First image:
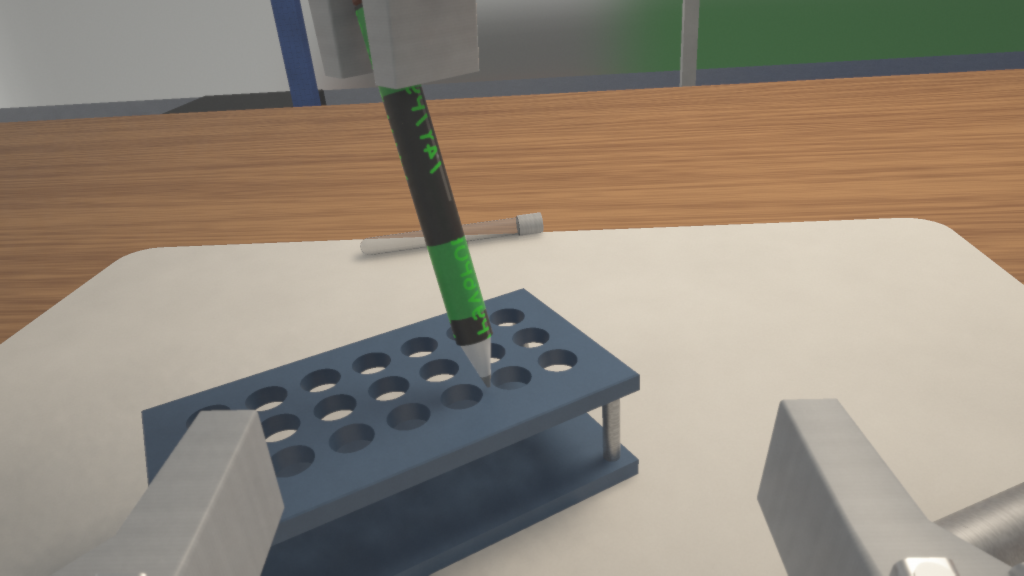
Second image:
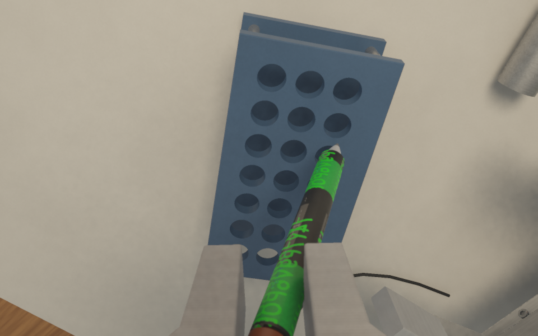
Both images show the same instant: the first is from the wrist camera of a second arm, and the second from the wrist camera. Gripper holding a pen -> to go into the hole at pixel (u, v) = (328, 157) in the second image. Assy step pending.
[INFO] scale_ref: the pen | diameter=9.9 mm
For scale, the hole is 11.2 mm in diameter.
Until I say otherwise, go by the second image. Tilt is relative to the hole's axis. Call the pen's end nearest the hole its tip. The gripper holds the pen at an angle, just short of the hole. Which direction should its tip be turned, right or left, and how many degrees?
Left, 16 degrees
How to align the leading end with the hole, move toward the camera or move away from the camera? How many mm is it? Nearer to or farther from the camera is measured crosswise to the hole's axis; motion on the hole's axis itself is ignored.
5.5 mm away
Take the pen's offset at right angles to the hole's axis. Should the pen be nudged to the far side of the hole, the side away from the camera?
Yes
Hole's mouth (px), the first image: (461, 396)
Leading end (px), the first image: (488, 386)
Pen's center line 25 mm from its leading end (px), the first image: (462, 297)
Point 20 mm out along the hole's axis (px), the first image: (452, 330)
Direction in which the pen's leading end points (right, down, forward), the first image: [0.26, 0.94, 0.23]
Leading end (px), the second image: (337, 144)
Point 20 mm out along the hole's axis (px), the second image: (334, 183)
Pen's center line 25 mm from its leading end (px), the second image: (326, 176)
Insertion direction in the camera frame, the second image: [-0.01, -0.52, 0.85]
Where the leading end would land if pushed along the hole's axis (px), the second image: (336, 143)
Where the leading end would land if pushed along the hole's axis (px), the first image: (489, 390)
